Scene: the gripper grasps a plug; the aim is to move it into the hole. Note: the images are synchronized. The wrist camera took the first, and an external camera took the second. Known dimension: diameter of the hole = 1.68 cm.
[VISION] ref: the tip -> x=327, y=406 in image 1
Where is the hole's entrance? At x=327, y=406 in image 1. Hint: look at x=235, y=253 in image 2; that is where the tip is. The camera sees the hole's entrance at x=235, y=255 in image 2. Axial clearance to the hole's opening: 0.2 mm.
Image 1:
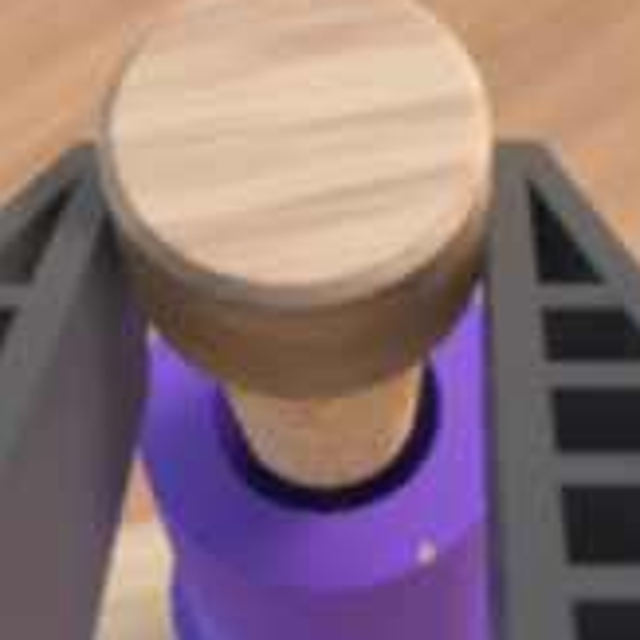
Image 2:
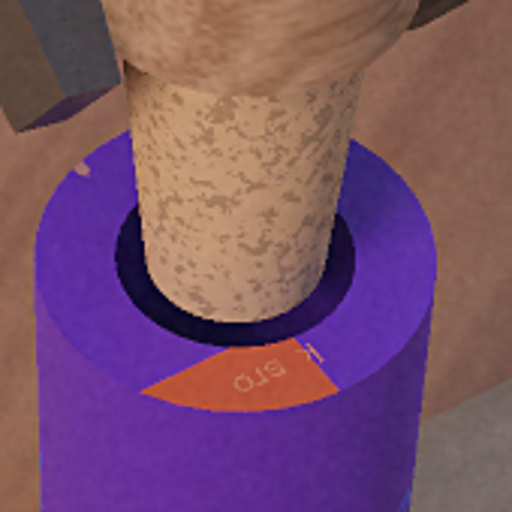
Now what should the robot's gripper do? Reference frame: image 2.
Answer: It's lined up and straight, so slide it straight in.
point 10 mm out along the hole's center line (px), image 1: x=320, y=349
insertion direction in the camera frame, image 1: [0.00, 0.43, 0.90]
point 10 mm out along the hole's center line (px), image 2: x=239, y=154
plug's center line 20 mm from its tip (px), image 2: x=244, y=45
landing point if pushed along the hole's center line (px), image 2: x=235, y=255
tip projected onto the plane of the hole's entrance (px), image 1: x=327, y=406

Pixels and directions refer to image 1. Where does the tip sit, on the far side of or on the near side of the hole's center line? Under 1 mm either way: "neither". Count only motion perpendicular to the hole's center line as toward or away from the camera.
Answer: neither
